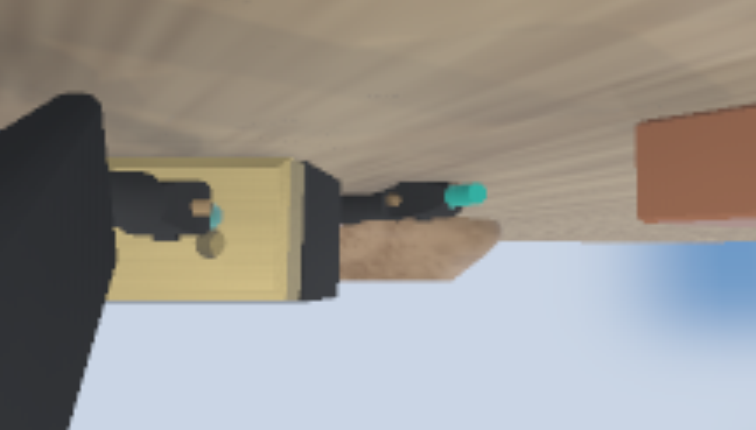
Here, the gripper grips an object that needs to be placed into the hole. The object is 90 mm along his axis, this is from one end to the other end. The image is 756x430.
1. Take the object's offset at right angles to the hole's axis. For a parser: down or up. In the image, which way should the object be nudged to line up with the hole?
down
